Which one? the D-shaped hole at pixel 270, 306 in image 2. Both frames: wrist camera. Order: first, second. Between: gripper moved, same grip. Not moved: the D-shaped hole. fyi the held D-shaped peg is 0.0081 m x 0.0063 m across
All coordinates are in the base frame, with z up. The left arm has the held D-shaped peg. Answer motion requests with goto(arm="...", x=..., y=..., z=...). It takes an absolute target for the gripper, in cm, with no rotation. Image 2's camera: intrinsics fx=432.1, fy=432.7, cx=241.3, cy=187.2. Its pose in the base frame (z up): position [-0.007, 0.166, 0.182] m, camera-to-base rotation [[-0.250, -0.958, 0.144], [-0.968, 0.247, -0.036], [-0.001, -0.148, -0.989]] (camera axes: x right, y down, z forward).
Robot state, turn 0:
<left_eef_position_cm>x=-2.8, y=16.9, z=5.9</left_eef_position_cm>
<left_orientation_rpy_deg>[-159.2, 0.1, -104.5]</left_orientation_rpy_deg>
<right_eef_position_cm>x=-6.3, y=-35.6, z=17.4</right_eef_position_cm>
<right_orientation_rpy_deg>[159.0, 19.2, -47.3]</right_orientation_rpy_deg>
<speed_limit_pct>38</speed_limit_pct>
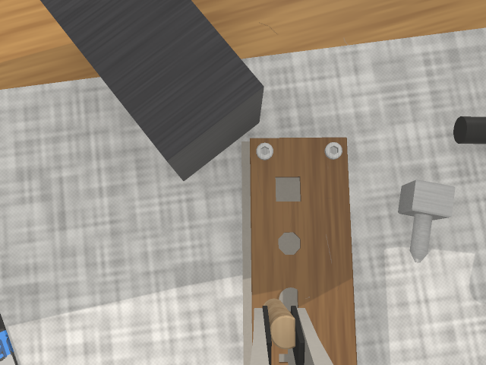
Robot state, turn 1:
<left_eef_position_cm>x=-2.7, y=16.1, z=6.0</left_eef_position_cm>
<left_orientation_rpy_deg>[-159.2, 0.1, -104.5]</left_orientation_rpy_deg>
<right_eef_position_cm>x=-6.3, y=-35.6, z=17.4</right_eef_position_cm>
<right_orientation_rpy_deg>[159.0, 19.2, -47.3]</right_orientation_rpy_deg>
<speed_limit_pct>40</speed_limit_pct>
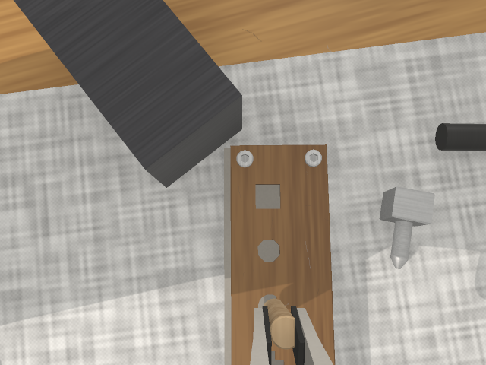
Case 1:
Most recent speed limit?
40%
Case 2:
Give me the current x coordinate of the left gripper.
-2.7
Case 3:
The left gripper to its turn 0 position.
goto(arm="left", x=-2.8, y=16.9, z=5.9)
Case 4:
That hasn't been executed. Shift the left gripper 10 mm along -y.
goto(arm="left", x=-2.7, y=15.1, z=6.0)
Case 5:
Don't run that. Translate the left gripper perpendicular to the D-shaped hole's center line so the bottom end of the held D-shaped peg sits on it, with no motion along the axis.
goto(arm="left", x=-2.6, y=16.2, z=6.0)
